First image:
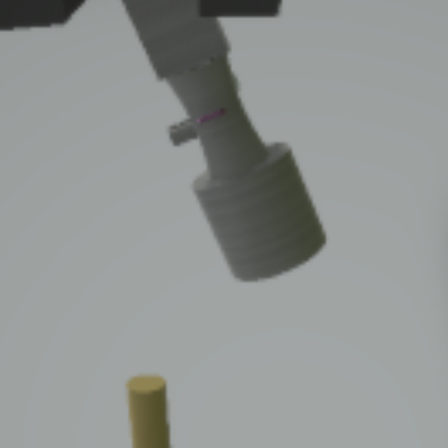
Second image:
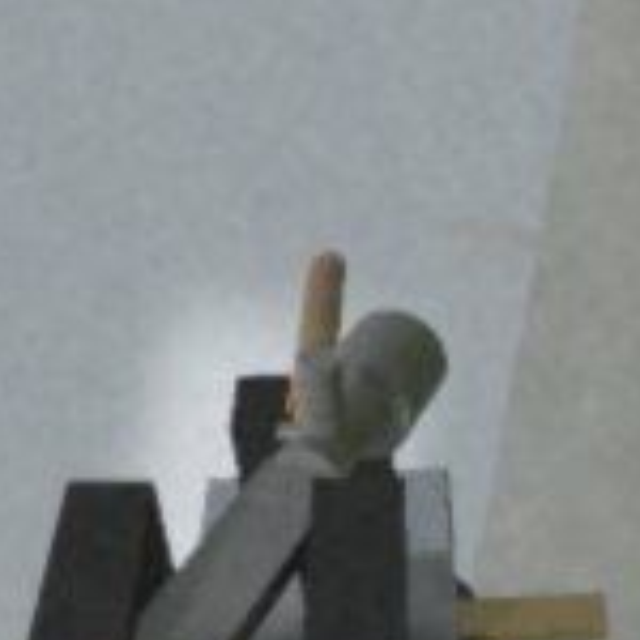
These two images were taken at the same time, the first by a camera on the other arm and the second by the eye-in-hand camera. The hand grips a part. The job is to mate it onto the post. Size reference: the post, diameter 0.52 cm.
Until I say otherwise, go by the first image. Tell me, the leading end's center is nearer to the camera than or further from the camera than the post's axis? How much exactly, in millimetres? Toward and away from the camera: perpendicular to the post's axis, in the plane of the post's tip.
25.3 mm further
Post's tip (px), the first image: (145, 382)
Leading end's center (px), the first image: (279, 256)
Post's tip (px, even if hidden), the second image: (300, 486)
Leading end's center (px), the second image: (397, 355)
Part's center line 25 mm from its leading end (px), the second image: (328, 449)
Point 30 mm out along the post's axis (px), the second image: (287, 601)
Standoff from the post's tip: 8.0 mm
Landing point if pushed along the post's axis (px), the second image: (397, 331)
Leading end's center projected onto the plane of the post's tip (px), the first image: (279, 305)
